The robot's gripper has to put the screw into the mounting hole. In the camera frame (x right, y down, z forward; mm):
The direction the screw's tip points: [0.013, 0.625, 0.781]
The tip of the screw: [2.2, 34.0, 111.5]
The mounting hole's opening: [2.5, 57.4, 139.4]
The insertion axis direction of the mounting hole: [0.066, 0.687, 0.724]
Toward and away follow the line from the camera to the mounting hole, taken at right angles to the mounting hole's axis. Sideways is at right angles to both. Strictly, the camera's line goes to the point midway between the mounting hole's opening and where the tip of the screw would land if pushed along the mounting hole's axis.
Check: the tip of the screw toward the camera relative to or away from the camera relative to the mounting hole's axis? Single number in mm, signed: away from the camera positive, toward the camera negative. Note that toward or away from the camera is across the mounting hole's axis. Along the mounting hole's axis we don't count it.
-2.4

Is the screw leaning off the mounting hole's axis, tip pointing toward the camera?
No

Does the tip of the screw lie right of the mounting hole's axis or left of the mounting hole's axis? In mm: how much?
Right, 1.9 mm

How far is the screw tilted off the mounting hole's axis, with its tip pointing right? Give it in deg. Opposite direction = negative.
-3
